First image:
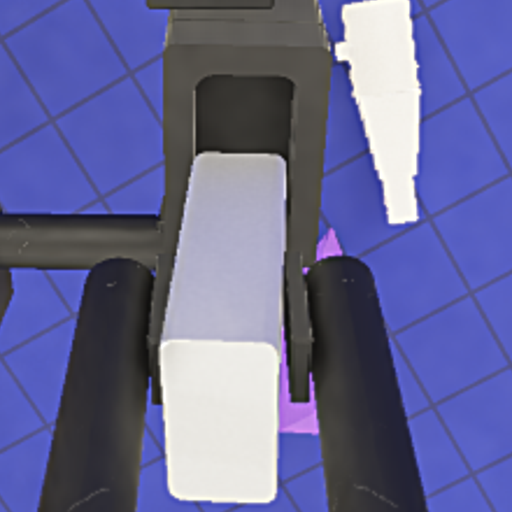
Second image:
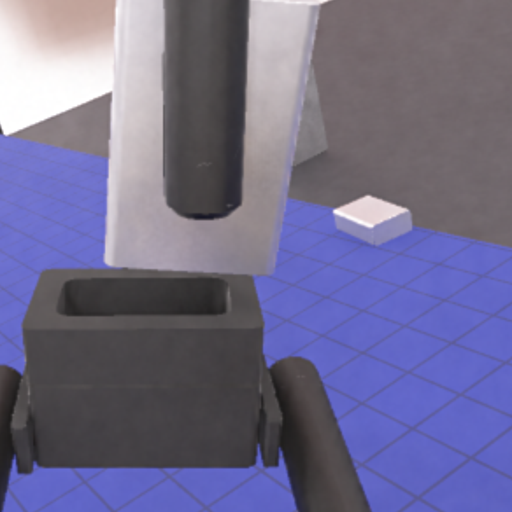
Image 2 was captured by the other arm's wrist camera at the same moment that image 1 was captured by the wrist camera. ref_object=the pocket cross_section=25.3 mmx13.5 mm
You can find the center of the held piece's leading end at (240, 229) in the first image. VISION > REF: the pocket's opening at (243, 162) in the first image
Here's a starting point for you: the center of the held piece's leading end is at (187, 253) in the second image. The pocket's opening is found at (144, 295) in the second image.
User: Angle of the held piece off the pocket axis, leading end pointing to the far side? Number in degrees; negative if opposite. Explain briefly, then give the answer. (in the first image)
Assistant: If it were straight, the held piece would be seen about 31° from end-on
It's seen about 36° from end-on
Its tail end leans 36 - 31 = 5° to the far side, so its leading end points to the near side
Answer: -5
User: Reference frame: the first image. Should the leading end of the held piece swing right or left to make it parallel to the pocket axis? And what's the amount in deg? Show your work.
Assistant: Leading end at (240, 229)
30 mm back along its center line: (224, 390)
If it were straight, that would be at (244, 372)
The difference has a component of 21.2 px left
At about 9.27 px/mm, that's 21.2 / 9.27 = 2.3 mm
Its tail end leans asin(2.3 / 30) = 4° that way, so its leading end points right
Answer: Left, 4°
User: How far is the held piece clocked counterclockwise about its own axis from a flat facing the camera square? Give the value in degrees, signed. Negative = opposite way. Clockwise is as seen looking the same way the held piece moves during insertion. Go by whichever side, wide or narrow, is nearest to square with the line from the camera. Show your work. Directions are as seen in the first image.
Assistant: Across its leading end, its midline runs from (195, 228) to (284, 230)
Square to the camera, that would run from (195, 224) to (284, 233)
So it's rolled about 5° counterclockwise
Answer: 5
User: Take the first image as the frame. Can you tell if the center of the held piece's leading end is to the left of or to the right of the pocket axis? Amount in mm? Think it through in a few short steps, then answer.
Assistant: Leading end at (240, 229), pocket at (243, 162)
Gap along the axis ≈ 6.8 mm
Pushed straight in, it lands at (239, 204)
Its miss has a component of 6.0 px left
Scale that way ≈ 7.31 px/mm
Offset = 6.0 / 7.31 = 0.8 mm
Answer: Left, 0.8 mm
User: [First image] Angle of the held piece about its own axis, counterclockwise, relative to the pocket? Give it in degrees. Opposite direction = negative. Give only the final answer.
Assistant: 2
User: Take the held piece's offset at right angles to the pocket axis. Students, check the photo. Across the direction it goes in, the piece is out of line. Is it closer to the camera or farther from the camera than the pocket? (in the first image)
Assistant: Farther
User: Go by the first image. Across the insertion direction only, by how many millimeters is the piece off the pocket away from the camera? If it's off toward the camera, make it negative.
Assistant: +6.4 mm
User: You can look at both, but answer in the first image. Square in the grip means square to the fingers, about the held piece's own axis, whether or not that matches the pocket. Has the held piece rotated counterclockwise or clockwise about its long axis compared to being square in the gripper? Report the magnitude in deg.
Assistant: 0°
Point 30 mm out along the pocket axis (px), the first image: (249, 286)
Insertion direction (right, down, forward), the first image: [0.00, -0.49, 0.87]
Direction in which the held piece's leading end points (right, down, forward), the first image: [0.07, -0.57, 0.82]
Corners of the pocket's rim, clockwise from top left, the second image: (64, 278), (226, 277), (233, 314), (53, 316)
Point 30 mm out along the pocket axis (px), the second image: (139, 87)
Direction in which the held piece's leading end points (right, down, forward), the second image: [-0.07, 0.86, 0.51]
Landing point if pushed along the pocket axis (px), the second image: (187, 296)
